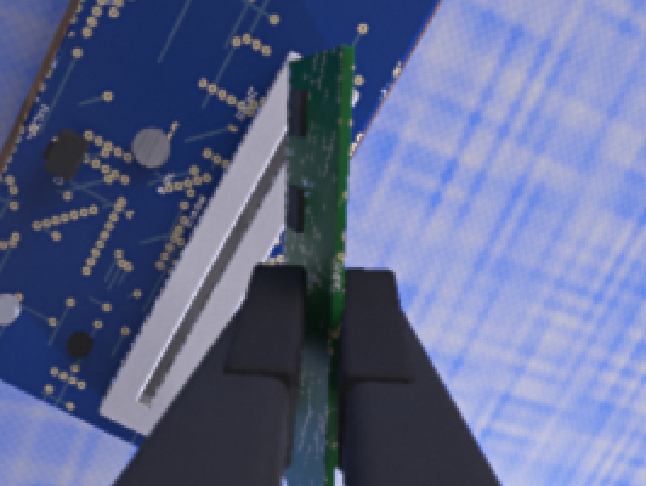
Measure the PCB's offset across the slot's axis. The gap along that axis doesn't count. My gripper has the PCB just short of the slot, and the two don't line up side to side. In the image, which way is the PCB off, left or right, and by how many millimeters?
Right, 12.1 mm

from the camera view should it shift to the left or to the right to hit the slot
to the left

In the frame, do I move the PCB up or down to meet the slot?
down

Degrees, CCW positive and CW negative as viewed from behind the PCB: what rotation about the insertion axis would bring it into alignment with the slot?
-28°

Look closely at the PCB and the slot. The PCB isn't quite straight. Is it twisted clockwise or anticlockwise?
anticlockwise

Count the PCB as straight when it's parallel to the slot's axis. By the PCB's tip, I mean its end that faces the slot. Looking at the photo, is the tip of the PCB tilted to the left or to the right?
To the left.

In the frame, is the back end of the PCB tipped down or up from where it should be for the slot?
up
